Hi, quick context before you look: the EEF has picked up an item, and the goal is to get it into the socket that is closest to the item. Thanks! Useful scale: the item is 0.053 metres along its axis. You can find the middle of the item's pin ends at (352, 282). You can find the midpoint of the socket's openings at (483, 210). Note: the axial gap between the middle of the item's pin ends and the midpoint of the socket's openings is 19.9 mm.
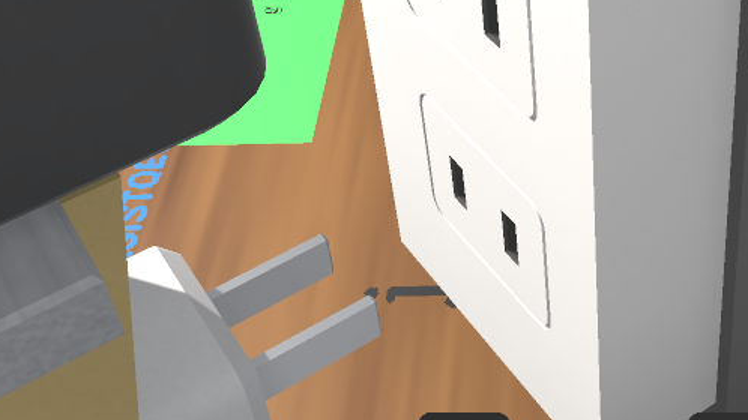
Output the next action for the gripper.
It's lined up and straight, so push it straight in.

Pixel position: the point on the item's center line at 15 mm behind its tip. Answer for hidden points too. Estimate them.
(244, 340)

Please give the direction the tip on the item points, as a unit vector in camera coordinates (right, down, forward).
[0.81, -0.38, 0.45]

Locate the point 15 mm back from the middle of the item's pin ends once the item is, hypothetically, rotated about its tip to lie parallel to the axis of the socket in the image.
(244, 340)

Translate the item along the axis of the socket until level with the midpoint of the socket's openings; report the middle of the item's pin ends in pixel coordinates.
(483, 212)
